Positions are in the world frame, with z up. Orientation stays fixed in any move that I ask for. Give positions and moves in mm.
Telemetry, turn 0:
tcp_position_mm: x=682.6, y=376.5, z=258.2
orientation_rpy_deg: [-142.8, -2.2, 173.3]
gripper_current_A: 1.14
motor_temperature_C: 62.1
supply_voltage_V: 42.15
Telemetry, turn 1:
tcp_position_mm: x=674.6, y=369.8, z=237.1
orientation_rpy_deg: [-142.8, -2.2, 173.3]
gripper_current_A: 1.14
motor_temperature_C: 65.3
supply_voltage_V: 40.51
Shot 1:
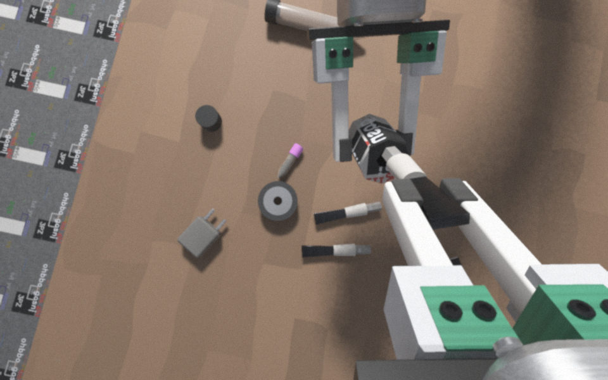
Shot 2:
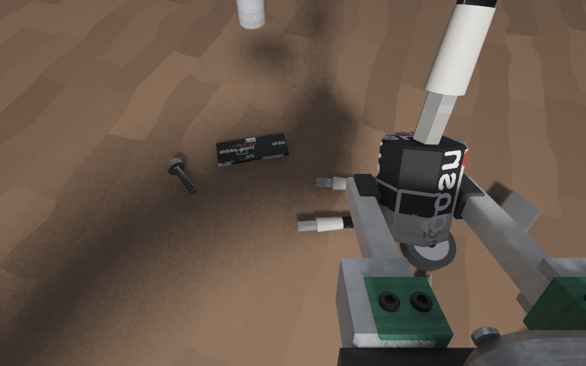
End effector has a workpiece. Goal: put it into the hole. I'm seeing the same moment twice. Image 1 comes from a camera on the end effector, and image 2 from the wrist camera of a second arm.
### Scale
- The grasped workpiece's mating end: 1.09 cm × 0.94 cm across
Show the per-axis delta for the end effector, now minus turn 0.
x=-8.0, y=-6.7, z=-21.1
